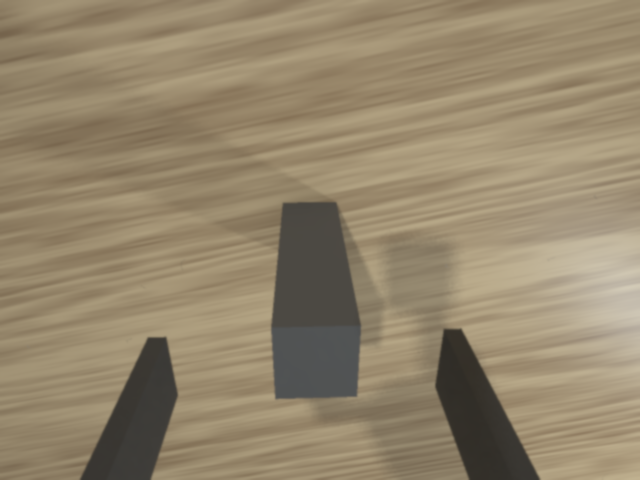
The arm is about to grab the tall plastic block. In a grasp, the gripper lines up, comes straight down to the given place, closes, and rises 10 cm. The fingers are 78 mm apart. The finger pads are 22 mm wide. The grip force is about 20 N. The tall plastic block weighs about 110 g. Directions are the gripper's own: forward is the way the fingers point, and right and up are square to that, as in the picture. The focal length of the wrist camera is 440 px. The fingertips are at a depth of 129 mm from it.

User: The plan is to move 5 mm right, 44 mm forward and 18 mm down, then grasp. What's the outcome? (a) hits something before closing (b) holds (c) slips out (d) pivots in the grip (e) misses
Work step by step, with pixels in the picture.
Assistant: Open fingertips: (220, 321) and (414, 316)
Their height above the table: 93 mm
Way in: clear.
The fingers overlap it by 22 mm from their tips.
Width at the pads: 30 mm
Once gripped, the pads press on it head-on.
Weight: about 110 g
Center of mass: (312, 279), 3 mm horizontally from the middle of where it's gripped
The pads can hold that.
Answer: b
